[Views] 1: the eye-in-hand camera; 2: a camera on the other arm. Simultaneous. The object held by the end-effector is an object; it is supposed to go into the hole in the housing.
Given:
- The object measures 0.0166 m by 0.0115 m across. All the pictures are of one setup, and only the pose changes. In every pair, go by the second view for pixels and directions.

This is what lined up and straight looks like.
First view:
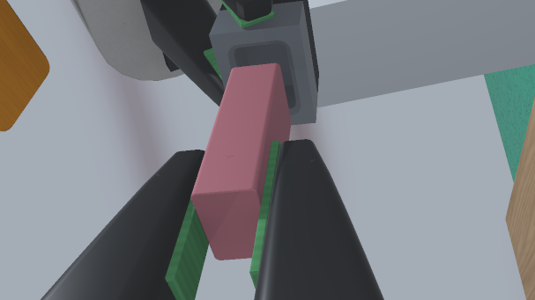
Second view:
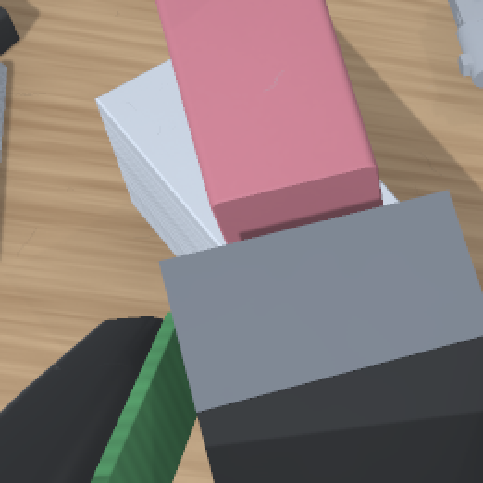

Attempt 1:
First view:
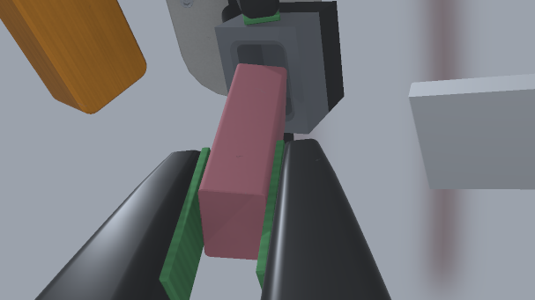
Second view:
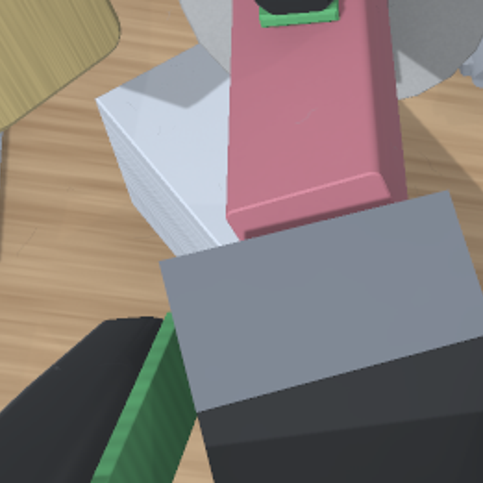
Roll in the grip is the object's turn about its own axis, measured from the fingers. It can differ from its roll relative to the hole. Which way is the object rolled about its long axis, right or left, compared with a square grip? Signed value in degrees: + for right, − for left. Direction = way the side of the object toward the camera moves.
-12
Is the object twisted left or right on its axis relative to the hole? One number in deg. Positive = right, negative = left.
-12
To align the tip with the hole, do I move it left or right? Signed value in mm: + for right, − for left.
-1.3
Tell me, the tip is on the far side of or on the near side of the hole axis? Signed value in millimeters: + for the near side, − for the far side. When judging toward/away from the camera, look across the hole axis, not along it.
-2.8
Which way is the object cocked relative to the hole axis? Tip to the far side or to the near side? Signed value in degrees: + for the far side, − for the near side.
-19
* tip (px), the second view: [322, 233]
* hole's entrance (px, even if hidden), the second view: [321, 278]
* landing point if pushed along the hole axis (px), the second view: [338, 287]
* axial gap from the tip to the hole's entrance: 6.4 mm
